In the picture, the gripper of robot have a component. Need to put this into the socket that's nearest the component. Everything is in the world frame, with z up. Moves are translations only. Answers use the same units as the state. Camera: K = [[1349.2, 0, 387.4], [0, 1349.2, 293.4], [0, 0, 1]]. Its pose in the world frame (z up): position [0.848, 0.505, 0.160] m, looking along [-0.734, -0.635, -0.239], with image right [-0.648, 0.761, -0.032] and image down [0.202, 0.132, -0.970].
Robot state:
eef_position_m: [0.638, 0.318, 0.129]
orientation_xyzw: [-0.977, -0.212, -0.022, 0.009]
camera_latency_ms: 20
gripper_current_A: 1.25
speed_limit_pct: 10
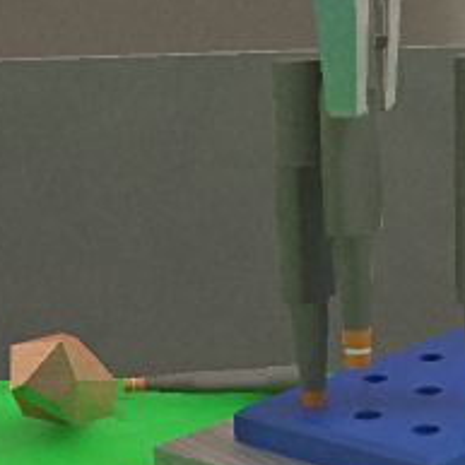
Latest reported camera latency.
20 ms
